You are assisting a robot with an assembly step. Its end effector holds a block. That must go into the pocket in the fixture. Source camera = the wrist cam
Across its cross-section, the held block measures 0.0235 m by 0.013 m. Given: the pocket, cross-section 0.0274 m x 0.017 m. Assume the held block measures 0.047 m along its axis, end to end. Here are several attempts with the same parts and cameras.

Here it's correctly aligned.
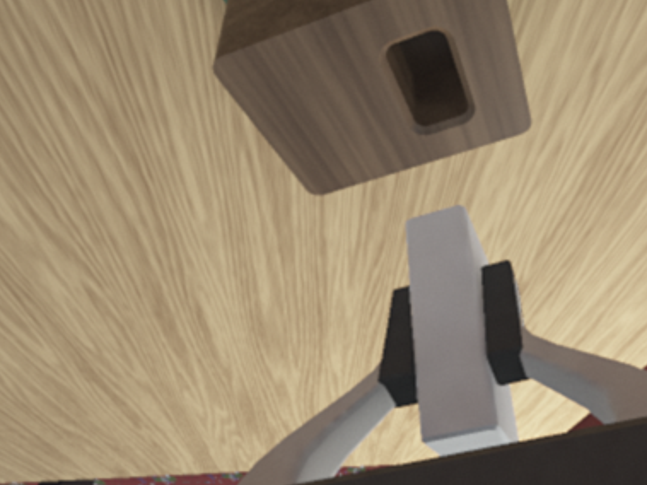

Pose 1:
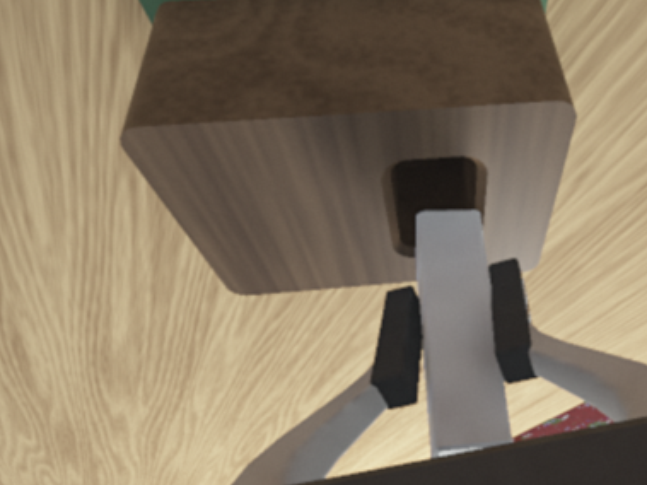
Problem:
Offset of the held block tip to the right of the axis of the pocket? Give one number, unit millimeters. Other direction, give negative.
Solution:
1.3
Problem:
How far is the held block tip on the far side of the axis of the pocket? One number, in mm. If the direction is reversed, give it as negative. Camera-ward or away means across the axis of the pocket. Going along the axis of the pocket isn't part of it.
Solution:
7.1
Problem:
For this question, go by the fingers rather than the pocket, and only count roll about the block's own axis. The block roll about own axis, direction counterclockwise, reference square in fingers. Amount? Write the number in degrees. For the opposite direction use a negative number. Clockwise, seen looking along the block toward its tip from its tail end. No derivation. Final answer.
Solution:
-20
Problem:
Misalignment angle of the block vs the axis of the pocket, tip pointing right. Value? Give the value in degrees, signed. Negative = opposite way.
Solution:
1
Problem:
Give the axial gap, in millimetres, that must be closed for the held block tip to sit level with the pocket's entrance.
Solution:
2.0 mm
